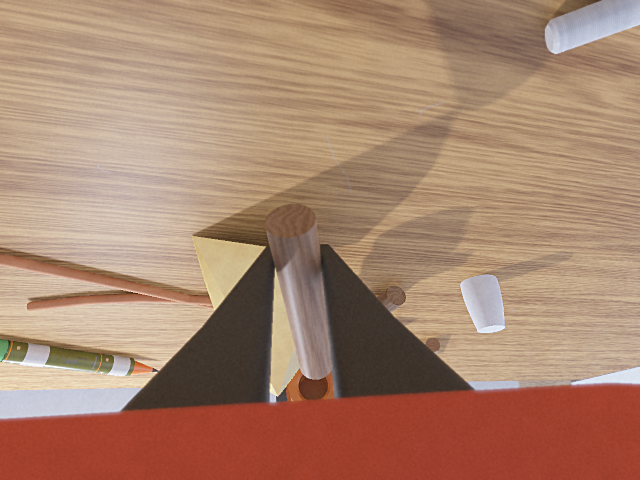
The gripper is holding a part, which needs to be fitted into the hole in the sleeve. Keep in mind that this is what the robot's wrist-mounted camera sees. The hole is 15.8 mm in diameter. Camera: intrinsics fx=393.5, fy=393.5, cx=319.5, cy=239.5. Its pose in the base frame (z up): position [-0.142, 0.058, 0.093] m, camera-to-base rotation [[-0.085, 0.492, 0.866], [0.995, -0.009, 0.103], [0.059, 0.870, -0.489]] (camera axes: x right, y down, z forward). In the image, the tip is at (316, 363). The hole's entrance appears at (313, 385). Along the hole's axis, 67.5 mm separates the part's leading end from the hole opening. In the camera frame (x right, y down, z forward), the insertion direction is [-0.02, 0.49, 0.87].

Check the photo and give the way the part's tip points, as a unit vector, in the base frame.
[0.95, 0.15, 0.29]
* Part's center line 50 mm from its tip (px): (300, 278)
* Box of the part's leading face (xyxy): [299, 348, 333, 379]
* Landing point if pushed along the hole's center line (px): (314, 391)
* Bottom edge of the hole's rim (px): (313, 400)

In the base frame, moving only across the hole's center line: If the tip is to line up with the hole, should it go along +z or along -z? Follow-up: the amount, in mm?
-z, 3 mm

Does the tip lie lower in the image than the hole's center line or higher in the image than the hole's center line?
Lower

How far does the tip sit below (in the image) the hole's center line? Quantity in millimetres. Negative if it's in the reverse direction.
3

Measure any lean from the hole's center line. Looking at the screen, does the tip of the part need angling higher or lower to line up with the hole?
Higher

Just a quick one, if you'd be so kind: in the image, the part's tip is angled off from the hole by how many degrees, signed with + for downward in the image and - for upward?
+16°

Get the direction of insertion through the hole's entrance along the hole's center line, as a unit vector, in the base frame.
[1.00, 0.06, 0.00]
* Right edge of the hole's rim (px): (328, 385)

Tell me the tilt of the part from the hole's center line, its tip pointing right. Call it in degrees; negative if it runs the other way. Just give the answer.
6

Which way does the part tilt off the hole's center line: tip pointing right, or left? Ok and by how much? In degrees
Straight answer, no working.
Right, 6 deg
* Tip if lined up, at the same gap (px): (315, 355)
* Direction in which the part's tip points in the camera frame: [0.08, 0.71, 0.70]
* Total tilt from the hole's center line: 17 deg
